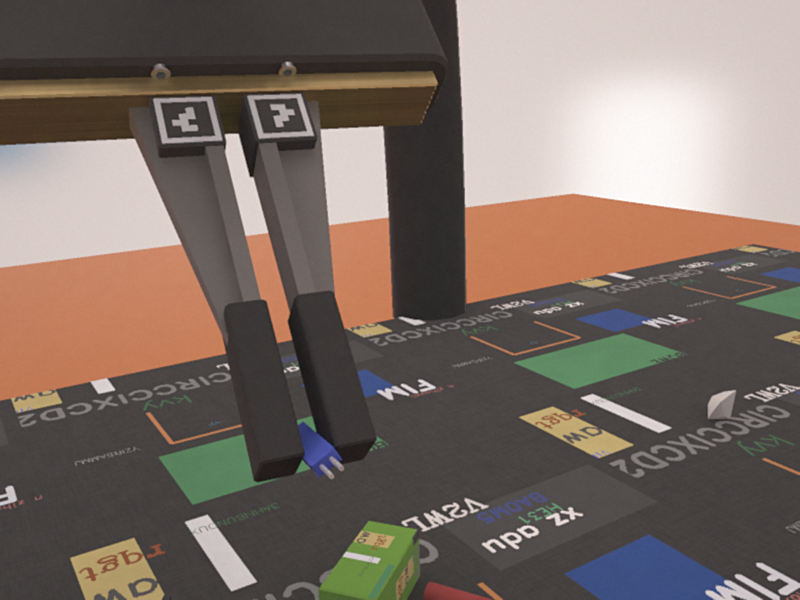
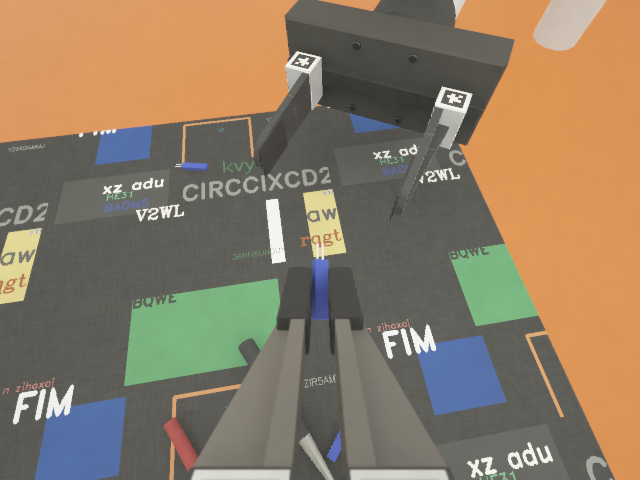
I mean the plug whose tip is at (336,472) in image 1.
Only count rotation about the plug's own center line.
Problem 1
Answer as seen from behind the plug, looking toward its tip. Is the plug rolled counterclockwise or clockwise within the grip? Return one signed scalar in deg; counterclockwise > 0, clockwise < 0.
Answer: -28

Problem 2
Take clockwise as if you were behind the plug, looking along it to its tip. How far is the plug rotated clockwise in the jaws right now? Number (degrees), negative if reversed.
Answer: 28
